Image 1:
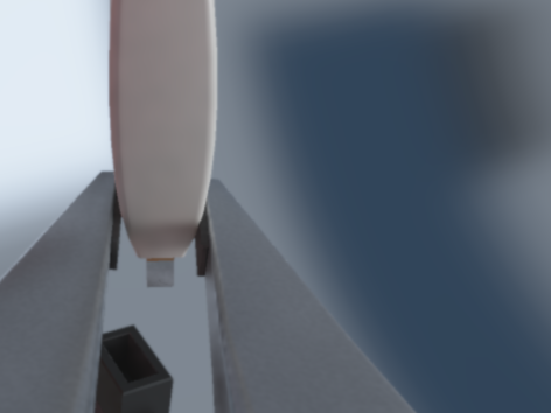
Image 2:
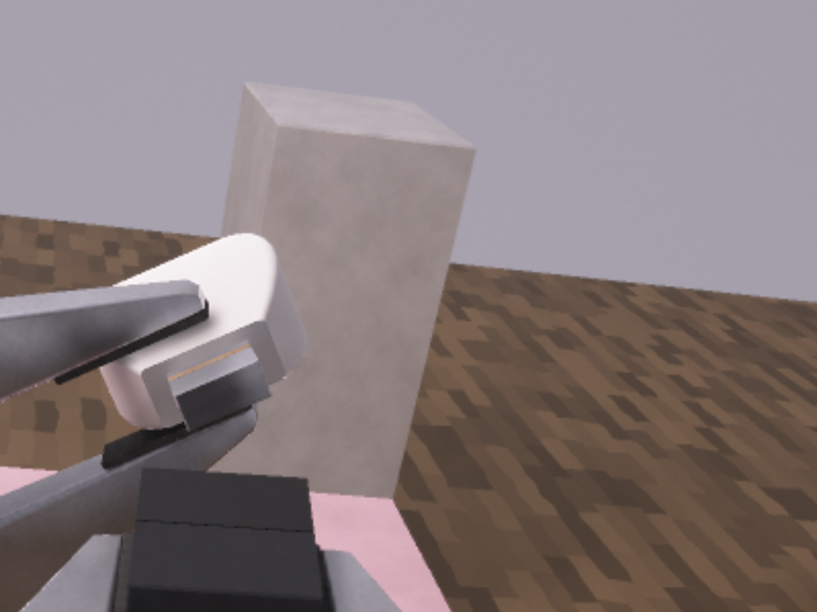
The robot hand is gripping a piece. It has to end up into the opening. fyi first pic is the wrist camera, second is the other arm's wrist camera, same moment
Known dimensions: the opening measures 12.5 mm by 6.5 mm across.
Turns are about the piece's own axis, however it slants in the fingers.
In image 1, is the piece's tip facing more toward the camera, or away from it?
Away
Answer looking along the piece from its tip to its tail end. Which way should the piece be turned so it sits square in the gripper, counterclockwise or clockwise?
Counterclockwise
